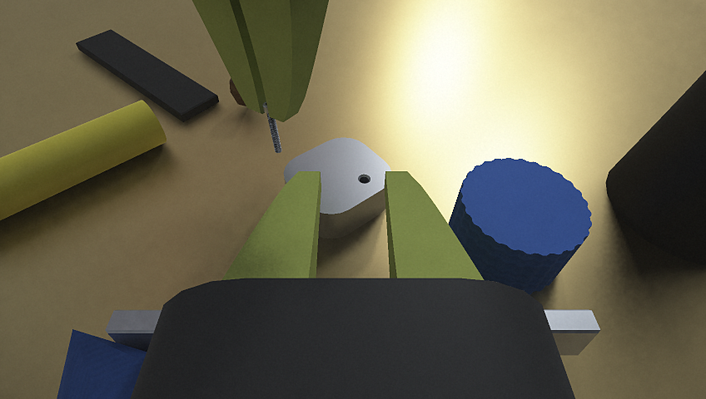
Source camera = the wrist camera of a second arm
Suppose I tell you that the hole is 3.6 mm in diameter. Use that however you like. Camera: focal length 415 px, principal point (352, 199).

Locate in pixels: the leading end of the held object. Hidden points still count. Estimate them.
(278, 151)
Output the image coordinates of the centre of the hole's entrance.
(364, 178)
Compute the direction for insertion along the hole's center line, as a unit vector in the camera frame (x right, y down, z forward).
[-0.03, 0.65, 0.76]
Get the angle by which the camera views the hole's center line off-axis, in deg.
44 degrees
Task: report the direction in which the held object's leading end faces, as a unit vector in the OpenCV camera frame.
[0.05, 0.73, 0.69]
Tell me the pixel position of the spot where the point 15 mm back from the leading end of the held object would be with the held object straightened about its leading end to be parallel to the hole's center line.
(274, 122)
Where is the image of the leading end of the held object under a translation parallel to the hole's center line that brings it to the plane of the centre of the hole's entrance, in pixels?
(278, 151)
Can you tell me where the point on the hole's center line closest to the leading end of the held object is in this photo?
(364, 178)
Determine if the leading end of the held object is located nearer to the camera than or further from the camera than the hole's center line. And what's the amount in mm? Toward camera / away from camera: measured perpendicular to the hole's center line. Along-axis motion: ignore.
Further, 17.3 mm
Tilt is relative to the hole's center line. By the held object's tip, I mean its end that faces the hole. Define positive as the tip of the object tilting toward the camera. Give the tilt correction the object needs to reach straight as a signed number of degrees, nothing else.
-6
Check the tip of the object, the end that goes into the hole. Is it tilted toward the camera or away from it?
Toward the camera
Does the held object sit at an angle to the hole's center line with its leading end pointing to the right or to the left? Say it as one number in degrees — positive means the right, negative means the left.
4
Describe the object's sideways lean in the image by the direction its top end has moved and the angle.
Left, 4°
